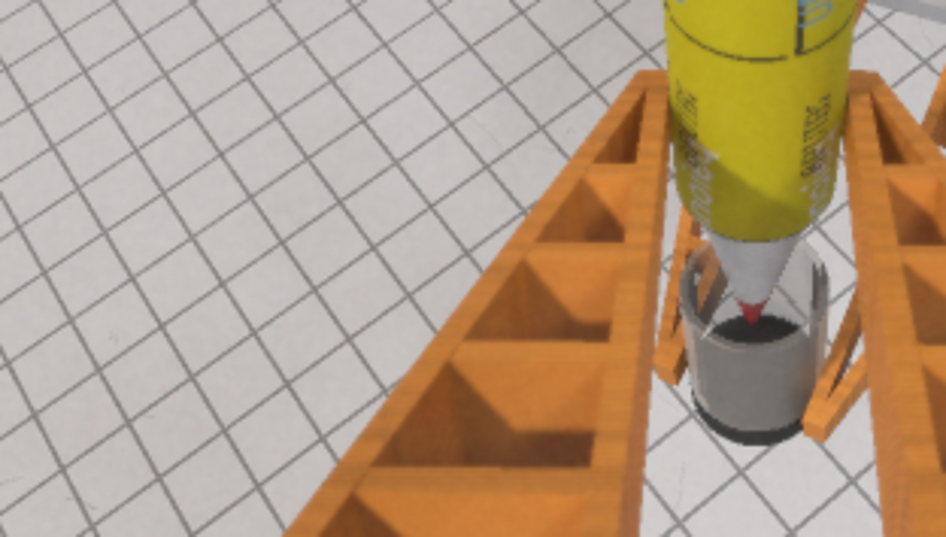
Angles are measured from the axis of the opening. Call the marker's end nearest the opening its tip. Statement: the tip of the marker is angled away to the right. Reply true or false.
false

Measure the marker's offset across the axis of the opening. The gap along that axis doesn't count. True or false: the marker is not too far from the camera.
True

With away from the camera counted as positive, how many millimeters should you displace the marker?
7.1 mm

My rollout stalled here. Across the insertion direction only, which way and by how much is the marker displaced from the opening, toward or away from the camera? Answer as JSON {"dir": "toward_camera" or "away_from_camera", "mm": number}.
{"dir": "toward_camera", "mm": 7.1}

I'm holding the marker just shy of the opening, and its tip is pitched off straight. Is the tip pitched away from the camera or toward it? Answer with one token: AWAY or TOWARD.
AWAY

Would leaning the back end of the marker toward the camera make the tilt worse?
Yes

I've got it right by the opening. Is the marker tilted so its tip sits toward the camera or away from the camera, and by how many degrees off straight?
Tip away from the camera, 2°
